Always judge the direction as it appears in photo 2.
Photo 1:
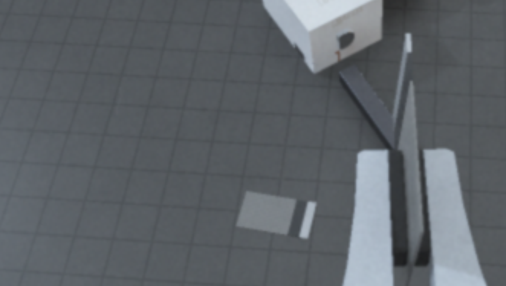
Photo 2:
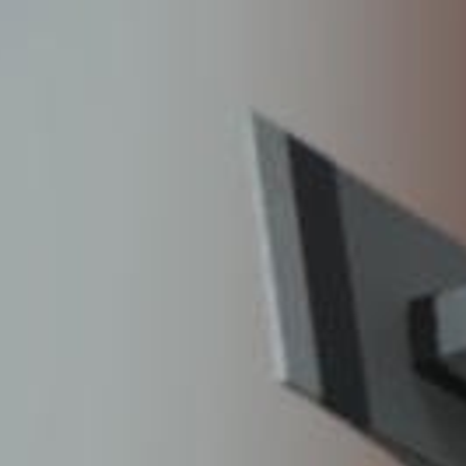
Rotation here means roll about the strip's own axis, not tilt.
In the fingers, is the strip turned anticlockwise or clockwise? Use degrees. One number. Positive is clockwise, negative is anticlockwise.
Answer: -4.7
